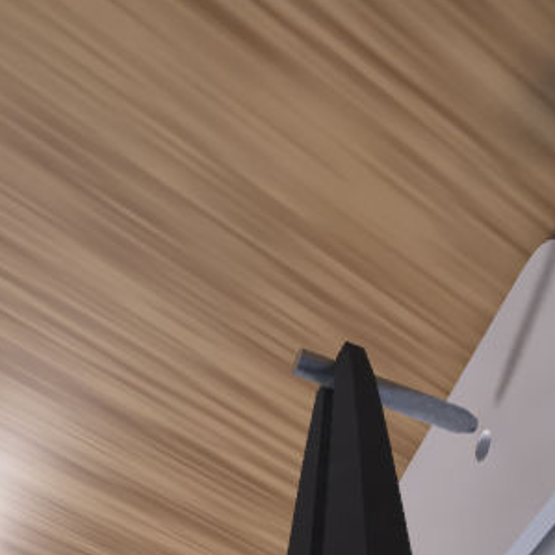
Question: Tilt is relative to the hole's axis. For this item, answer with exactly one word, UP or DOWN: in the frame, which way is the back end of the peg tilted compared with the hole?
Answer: UP
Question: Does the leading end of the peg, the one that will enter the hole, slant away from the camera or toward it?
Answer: away
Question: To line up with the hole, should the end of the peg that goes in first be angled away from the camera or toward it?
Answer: toward
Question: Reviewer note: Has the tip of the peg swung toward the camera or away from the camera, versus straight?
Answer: The tip has swung 6° away from the camera.
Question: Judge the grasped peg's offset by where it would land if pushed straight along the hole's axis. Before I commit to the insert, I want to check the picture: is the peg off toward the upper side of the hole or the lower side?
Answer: It's off toward the upper side in the picture.
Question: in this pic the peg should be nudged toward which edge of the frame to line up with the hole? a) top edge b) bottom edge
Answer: b
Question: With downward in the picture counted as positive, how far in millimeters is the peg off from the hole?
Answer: -3.5 mm
